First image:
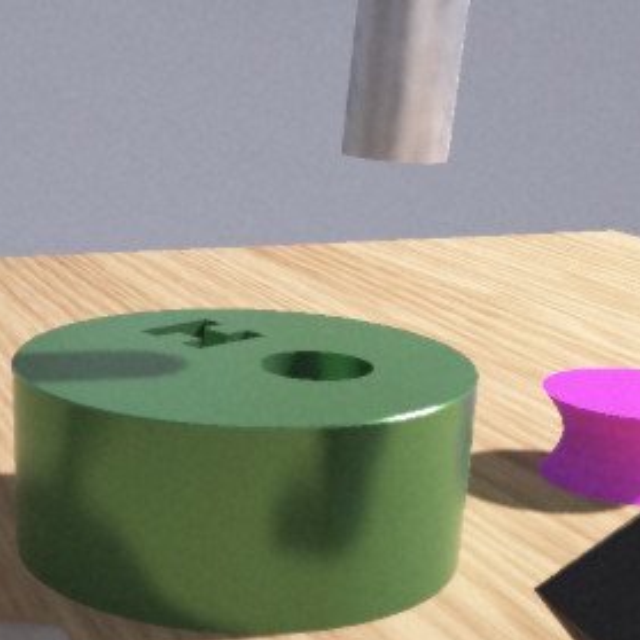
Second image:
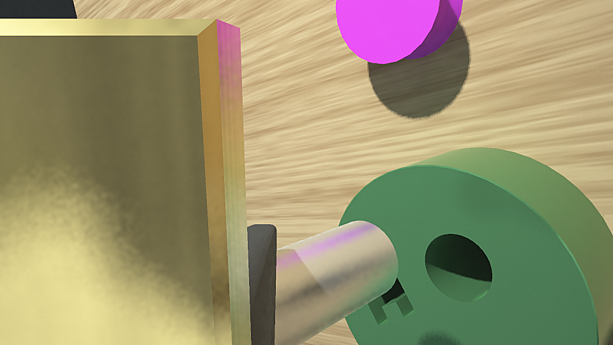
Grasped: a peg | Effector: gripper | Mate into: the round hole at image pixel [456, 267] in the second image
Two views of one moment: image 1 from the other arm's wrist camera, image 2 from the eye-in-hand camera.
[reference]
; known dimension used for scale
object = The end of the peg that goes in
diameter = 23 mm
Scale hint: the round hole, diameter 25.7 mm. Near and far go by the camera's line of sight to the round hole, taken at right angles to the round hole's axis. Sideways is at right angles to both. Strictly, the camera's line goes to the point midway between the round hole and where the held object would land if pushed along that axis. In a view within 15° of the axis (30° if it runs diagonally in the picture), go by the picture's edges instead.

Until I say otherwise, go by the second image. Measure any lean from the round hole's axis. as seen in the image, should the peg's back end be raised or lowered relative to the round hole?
it should be lowered.
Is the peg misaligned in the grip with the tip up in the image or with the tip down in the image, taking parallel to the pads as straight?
Down
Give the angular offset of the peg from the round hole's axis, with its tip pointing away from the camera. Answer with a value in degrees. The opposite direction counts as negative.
2
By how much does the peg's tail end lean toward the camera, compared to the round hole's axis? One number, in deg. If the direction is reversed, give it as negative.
2
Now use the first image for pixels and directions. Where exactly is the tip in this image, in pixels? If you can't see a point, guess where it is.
[393, 156]
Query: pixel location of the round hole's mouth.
[316, 365]
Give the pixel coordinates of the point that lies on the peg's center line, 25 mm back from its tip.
[408, 34]
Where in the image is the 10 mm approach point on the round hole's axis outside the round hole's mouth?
[318, 321]
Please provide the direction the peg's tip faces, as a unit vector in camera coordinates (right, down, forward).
[-0.06, 0.92, 0.38]
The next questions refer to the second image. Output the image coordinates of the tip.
[365, 258]
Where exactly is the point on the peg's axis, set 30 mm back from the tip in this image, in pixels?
[295, 291]
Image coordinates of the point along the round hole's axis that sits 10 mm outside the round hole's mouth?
[444, 277]
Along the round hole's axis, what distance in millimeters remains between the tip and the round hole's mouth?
44 mm
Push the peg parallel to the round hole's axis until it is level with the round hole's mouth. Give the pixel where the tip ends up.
[434, 219]
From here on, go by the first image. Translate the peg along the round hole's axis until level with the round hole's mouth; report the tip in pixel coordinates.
[378, 354]
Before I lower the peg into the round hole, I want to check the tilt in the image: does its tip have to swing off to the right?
Yes
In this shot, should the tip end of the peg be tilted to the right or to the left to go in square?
It should be tilted to the right.
